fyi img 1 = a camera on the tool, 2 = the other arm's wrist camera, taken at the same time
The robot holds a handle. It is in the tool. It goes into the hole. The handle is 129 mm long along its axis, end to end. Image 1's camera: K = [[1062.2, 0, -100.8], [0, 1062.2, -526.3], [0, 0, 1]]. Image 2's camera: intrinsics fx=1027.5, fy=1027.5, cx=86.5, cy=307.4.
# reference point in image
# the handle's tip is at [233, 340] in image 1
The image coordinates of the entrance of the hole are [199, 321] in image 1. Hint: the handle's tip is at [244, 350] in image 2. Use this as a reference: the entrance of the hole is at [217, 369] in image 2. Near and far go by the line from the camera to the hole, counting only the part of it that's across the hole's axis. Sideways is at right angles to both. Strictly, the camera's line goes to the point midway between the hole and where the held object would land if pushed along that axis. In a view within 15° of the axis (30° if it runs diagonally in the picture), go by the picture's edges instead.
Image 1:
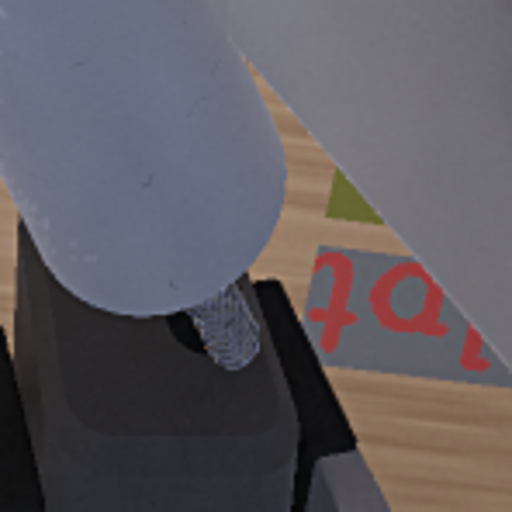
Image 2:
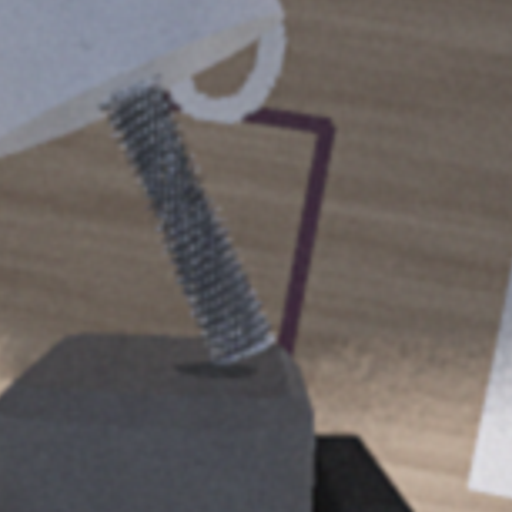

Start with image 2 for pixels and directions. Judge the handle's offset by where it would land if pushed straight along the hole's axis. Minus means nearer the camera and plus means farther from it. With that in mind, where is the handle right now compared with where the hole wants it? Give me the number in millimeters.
-4.1 mm

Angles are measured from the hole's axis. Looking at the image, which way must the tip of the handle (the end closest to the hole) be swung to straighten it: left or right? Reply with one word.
left

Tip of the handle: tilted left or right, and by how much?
Right by 25.3°
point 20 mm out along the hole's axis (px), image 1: [212, 169]
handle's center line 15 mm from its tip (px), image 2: [172, 186]
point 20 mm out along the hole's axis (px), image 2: [224, 140]
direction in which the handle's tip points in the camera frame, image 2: [0.41, 0.91, 0.08]
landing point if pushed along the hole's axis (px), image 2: [243, 379]
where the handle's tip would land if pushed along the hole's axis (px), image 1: [231, 358]
